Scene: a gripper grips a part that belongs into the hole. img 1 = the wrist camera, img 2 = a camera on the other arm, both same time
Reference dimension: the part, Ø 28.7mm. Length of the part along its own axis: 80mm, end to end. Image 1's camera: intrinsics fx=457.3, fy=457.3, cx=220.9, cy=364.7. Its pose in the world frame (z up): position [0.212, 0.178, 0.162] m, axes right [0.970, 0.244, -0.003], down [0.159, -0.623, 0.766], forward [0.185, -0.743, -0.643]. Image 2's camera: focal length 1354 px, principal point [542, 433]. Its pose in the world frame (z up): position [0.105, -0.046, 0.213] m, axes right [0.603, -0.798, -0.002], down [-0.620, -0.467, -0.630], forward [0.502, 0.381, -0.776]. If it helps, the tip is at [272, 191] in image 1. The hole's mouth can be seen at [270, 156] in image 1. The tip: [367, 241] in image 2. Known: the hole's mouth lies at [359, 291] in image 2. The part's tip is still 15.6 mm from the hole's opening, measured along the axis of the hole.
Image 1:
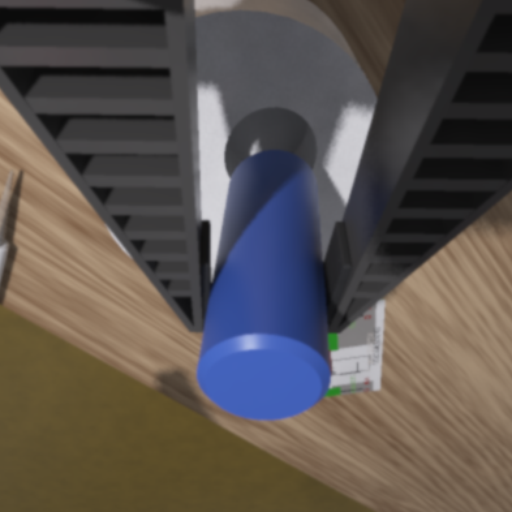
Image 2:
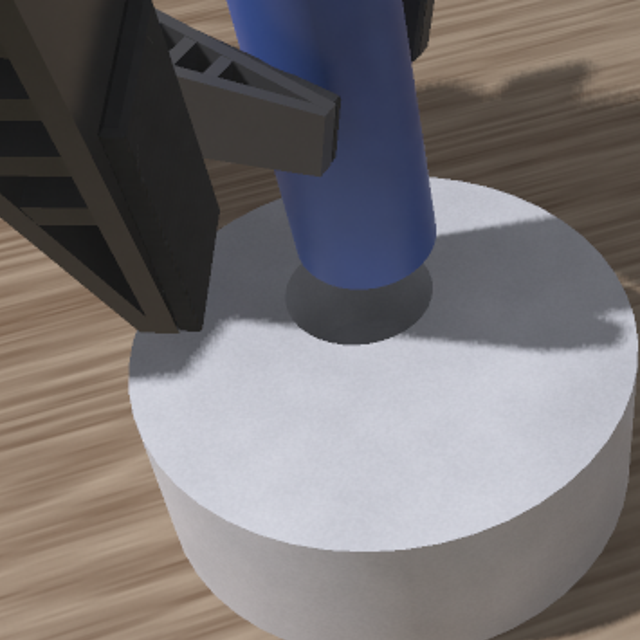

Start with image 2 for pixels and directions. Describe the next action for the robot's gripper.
Swing the part's back end 3° right and 5° to the far side, pivoting on its tip. Shift the part 0.32 cm left and 0.21 cm to the far side. Then push it straight in.
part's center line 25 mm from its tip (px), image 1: [270, 235]
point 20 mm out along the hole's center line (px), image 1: [274, 187]
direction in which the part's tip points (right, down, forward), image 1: [0.10, -0.76, 0.64]
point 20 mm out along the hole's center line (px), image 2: [348, 220]
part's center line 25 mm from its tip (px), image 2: [348, 152]
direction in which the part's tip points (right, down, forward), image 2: [0.04, 0.56, 0.83]
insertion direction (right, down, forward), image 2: [0.00, 0.63, 0.78]
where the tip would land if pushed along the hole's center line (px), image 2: [375, 295]
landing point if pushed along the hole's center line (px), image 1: [269, 167]
